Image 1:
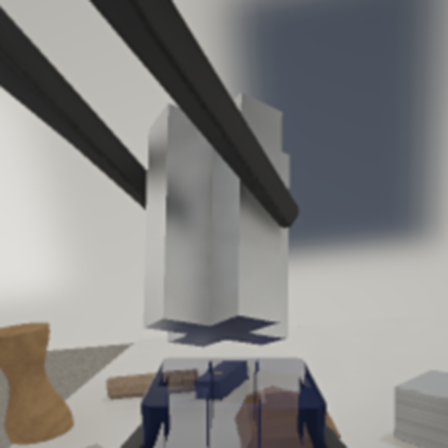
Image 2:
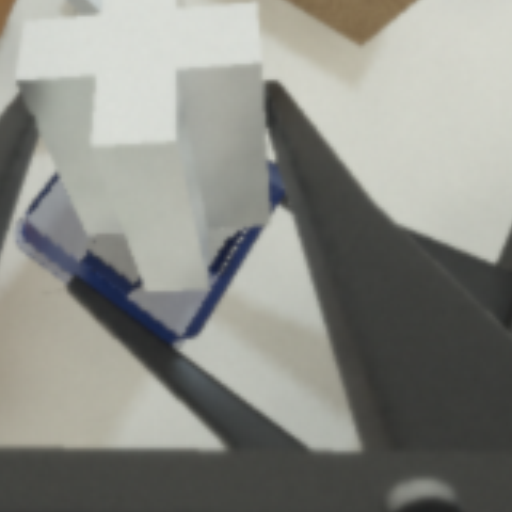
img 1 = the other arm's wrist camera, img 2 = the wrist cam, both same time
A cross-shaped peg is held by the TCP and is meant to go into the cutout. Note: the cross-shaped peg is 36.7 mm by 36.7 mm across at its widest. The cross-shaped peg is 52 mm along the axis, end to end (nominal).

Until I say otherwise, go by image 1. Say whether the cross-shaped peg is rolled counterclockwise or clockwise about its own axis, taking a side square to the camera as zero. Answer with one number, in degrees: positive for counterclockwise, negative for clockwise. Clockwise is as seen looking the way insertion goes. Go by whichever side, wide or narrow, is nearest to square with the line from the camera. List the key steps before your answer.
Across its leading end, its midline runs from (152, 323) to (274, 342)
Square to the camera, that would run from (147, 332) to (288, 335)
So it's rolled about 31° counterclockwise
So: 31
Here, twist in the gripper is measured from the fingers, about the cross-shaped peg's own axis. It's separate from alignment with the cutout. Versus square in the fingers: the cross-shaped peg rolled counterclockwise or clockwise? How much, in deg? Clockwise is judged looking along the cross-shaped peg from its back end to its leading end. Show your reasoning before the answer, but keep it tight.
Across its leading end, its midline runs from (152, 323) to (274, 342)
Square in the fingers, that would run from (152, 323) to (274, 342)
So it's rolled about 0°
So: 0°
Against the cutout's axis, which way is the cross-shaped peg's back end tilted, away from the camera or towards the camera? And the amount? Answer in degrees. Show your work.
If it were straight, the cross-shaped peg would be seen about 78° from end-on
It's seen about 103° from end-on
Its back end leans 103 - 78 = 25° away from the camera, so its leading end points towards the camera
So: away, 25°
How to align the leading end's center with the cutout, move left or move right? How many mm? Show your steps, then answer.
Leading end at (218, 333), cutout at (233, 377)
Gap along the axis ≈ 12.8 mm
Pushed straight in, it lands at (218, 380)
Its miss has a component of 14.8 px left
Scale that way ≈ 3.67 px/mm
Offset = 14.8 / 3.67 = 4.0 mm
So: right, 4.0 mm
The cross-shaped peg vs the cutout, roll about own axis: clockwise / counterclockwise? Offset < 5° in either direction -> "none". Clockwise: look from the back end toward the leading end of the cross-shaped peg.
counterclockwise
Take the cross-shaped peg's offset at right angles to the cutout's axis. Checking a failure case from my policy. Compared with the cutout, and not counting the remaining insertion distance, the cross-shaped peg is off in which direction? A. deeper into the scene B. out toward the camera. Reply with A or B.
B
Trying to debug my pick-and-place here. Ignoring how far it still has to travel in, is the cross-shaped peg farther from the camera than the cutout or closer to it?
Closer
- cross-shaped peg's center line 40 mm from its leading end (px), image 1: (220, 185)
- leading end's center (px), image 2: (177, 203)
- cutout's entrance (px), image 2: (164, 196)
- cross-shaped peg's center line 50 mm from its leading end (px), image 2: (139, 48)
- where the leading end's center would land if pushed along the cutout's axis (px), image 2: (163, 217)
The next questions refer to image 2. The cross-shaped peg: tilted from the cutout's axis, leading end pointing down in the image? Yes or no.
yes
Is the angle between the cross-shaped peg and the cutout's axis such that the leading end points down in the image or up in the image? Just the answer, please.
down
